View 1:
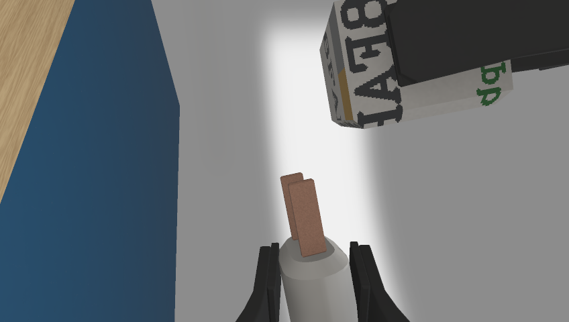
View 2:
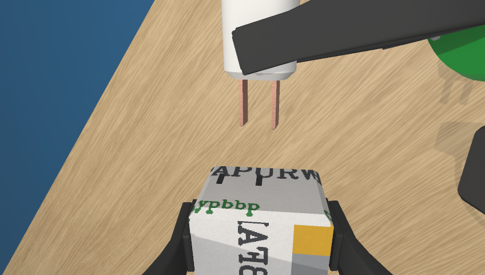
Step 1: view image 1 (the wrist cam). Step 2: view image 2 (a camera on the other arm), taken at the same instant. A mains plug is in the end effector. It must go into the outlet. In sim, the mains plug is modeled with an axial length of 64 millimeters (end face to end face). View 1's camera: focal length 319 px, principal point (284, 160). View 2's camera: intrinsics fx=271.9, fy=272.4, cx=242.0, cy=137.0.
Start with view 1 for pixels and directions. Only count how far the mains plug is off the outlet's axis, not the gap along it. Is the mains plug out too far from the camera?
No
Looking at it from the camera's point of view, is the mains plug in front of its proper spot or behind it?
front
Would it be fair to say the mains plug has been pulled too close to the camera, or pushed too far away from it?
pulled
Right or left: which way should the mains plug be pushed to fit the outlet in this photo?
It should be pushed to the right.
